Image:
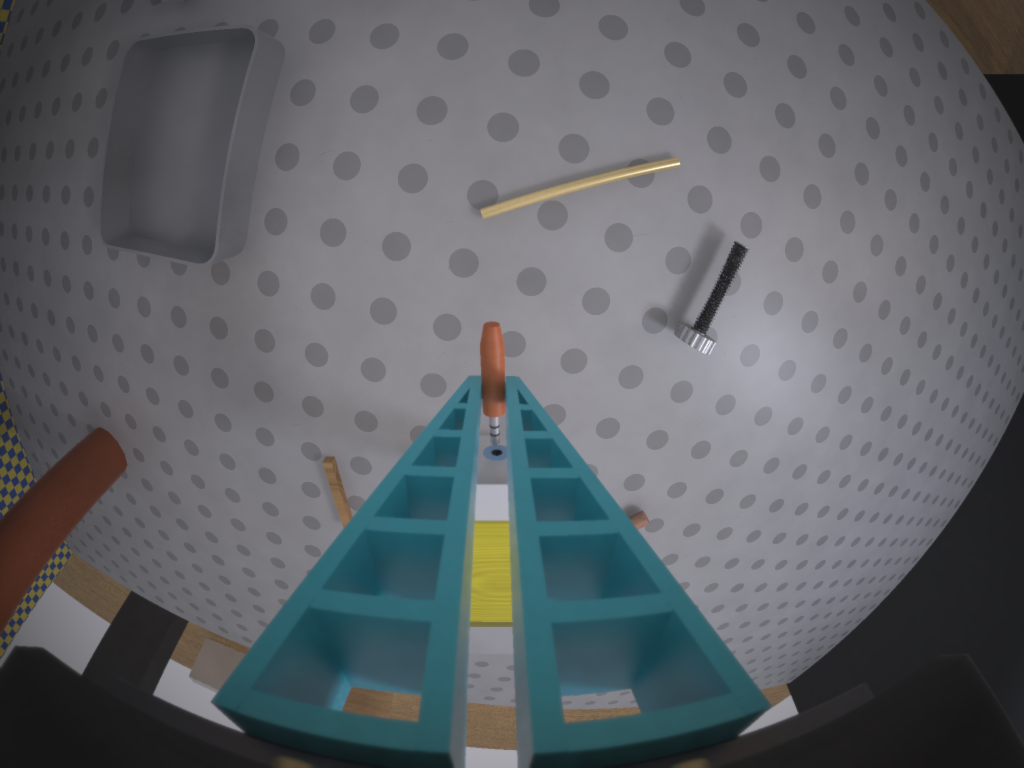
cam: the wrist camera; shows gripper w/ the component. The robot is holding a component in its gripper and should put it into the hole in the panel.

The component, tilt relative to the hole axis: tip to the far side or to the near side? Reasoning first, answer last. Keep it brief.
Tip at (495, 443)
30 mm back along its center line: (492, 370)
If it were straight, that would be at (494, 368)
The difference has a component of 2.0 px to the near side
At about 1.24 px/mm, that's 2.0 / 1.24 = 1.6 mm
Its tail end leans asin(1.6 / 30) = 3° that way, so its tip points to the far side
So: far side
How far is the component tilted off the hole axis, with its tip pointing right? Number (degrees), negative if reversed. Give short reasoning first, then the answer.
Tip at (495, 443)
30 mm back along its center line: (492, 370)
If it were straight, that would be at (494, 368)
The difference has a component of 2.0 px left
At about 3.03 px/mm, that's 2.0 / 3.03 = 0.7 mm
Its tail end leans asin(0.7 / 30) = 1° that way, so its tip points right
So: 1
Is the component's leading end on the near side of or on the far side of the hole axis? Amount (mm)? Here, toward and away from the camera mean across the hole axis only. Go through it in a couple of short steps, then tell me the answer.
Tip at (495, 443), hole at (496, 452)
Gap along the axis ≈ 1.7 mm
Pushed straight in, it lands at (495, 446)
Its miss has a component of 5.8 px to the far side
Scale that way ≈ 1.58 px/mm
Offset = 5.8 / 1.58 = 3.7 mm
So: far side, 3.7 mm
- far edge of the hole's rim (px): (496, 449)
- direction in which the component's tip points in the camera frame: [0.01, 0.88, 0.48]
